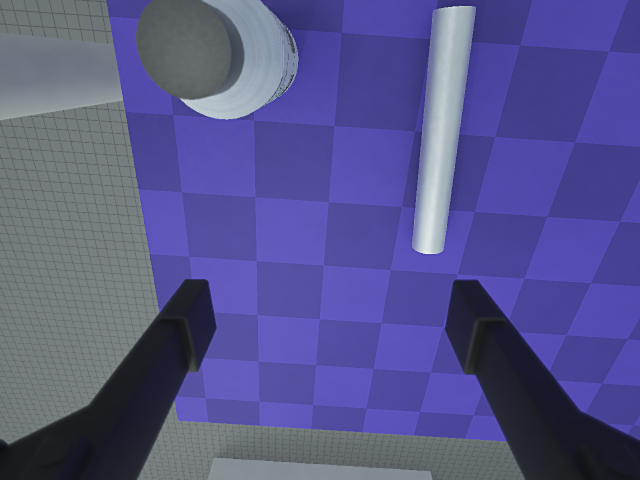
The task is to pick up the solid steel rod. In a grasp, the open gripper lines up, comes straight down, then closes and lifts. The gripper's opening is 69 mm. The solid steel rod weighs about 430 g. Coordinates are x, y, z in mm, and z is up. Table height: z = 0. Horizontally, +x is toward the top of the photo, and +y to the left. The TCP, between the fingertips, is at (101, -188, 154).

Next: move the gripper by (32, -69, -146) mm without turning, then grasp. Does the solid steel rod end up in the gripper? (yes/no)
yes

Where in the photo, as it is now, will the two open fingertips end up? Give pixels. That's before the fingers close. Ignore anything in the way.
(385, 124) and (497, 122)

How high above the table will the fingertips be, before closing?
8 mm
